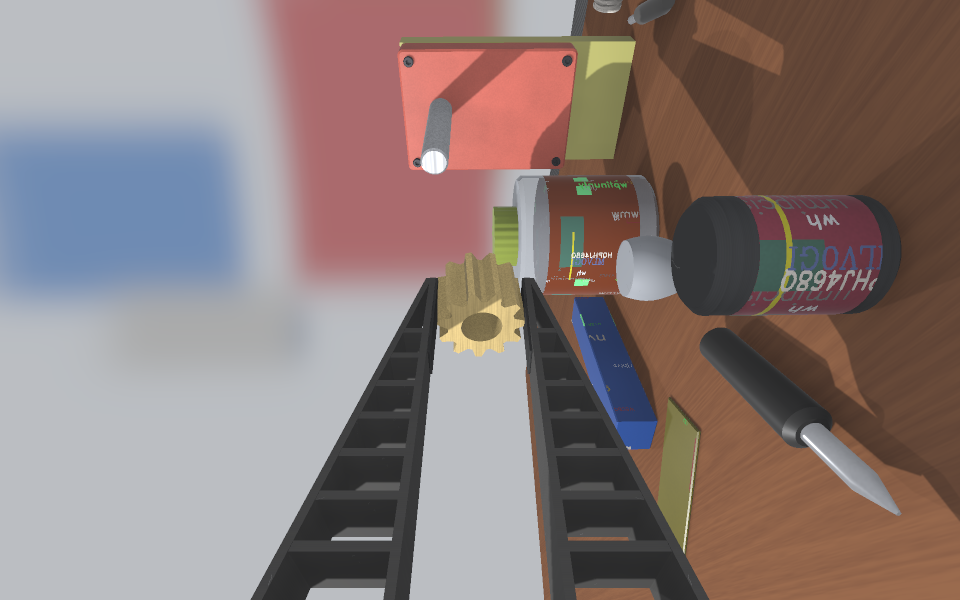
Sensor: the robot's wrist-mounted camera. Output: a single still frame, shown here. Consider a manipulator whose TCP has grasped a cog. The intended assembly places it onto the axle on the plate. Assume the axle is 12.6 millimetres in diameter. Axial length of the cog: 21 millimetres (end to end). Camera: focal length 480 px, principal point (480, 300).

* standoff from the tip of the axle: 69 mm
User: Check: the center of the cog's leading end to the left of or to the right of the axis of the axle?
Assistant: right
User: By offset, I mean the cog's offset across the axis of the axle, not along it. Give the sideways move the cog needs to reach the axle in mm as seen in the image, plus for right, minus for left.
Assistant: -19 mm
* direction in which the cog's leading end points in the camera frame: [-0.07, -0.68, 0.73]
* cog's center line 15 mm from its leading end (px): (480, 313)
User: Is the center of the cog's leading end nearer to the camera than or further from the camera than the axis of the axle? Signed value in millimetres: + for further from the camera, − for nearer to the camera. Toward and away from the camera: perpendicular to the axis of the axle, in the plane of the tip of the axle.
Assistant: 13
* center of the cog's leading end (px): (477, 284)
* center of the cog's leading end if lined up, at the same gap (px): (423, 252)
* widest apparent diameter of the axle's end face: 24 px
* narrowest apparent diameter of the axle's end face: 22 px
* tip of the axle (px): (434, 162)
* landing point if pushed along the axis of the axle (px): (475, 190)
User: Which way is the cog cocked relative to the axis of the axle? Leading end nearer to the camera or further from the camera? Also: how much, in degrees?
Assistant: 1.6° nearer
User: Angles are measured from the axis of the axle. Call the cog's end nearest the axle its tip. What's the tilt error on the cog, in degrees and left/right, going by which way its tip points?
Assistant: 3.0° left
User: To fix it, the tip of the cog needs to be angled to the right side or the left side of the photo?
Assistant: It needs to be angled to the right side.
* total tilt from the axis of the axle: 3.4°
